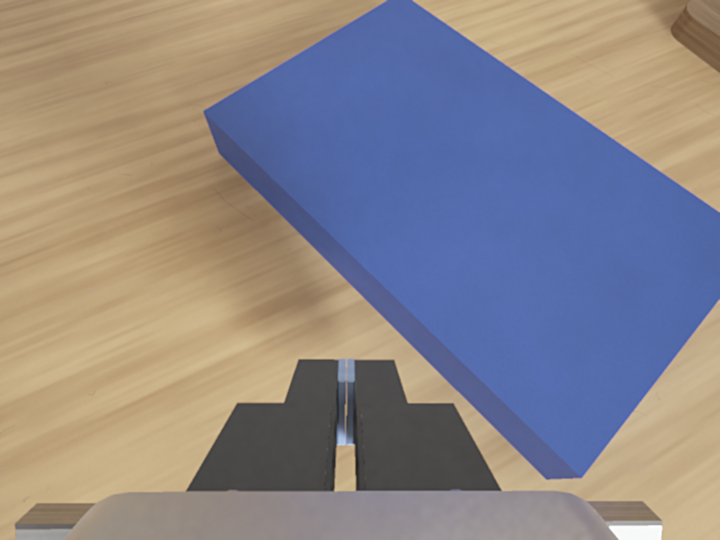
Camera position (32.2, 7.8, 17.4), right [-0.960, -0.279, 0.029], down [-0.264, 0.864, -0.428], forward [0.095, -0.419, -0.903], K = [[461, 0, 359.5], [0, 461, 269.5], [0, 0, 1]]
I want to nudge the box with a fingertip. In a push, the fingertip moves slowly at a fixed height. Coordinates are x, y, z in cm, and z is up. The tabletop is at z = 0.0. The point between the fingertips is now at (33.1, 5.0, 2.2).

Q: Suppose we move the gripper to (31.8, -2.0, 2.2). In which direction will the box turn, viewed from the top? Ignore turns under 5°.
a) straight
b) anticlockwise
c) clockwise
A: a

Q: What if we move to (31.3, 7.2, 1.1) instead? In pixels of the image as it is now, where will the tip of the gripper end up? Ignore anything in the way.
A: (379, 478)

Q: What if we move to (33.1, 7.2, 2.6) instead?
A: (324, 458)

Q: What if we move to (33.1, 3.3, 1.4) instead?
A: (359, 347)

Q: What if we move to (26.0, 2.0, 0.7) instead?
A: (554, 373)

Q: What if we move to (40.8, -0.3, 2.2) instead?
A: (194, 197)

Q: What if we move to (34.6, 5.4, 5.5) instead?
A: (284, 363)
